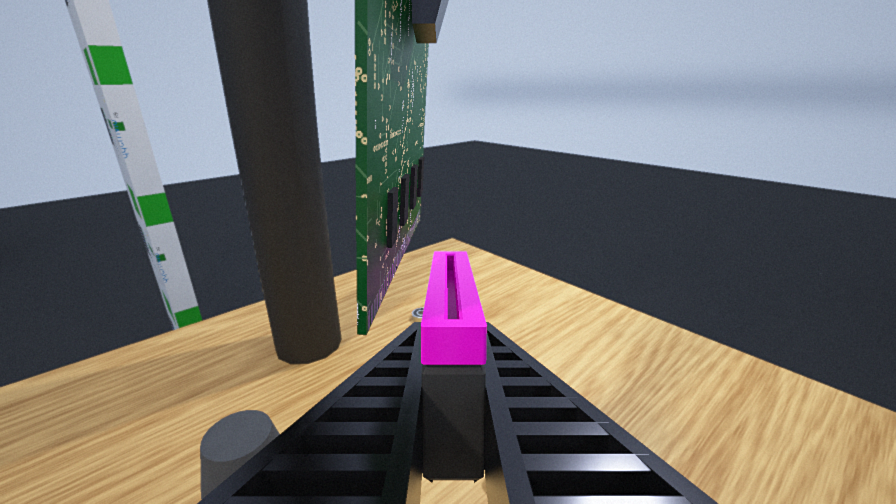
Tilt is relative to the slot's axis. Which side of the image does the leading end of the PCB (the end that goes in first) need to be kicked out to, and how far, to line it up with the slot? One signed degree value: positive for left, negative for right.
-4°
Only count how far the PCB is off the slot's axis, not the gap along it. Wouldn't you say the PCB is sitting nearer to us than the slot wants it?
Yes
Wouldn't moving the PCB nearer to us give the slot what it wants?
No
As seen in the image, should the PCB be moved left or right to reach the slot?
Right
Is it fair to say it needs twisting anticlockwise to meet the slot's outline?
Yes
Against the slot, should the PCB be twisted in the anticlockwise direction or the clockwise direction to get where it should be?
anticlockwise
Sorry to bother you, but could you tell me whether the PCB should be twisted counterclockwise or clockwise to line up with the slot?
Counterclockwise
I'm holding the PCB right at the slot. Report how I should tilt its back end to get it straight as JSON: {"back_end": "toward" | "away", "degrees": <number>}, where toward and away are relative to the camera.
{"back_end": "away", "degrees": 11}
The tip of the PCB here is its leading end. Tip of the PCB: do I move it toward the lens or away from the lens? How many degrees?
Toward the lens, 11°
